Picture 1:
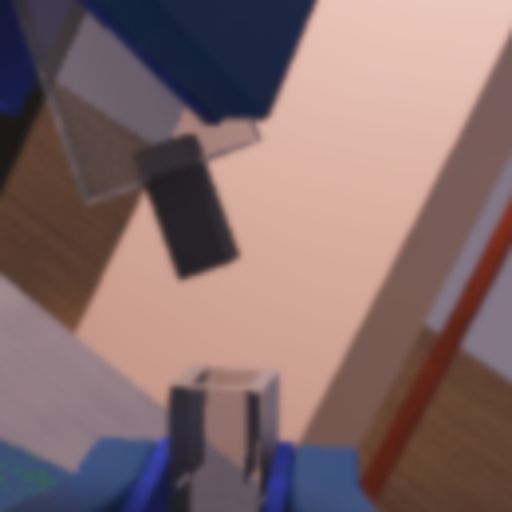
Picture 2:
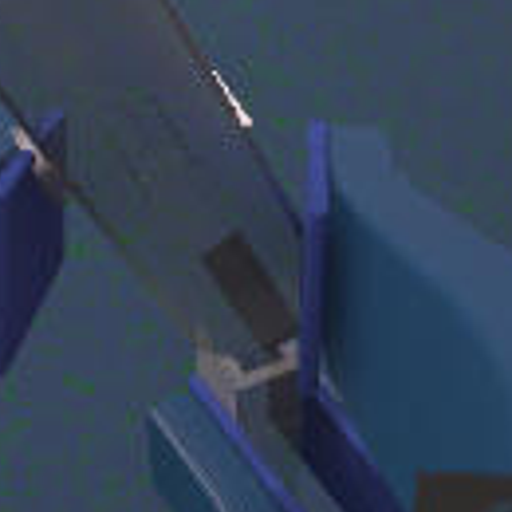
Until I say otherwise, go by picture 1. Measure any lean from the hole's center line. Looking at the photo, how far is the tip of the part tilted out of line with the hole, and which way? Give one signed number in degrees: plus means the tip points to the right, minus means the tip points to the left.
21°
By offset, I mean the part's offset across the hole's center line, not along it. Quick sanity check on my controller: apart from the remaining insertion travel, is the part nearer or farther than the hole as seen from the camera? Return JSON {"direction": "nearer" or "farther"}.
{"direction": "nearer"}
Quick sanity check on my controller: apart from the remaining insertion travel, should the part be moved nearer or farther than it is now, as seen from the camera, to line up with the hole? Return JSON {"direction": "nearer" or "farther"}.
{"direction": "farther"}
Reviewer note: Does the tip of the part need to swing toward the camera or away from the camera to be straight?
The tip needs to swing 6° away from the camera.
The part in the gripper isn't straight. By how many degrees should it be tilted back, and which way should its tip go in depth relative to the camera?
6°, tip away from the camera
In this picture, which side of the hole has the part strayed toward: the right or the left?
It has strayed toward the left.
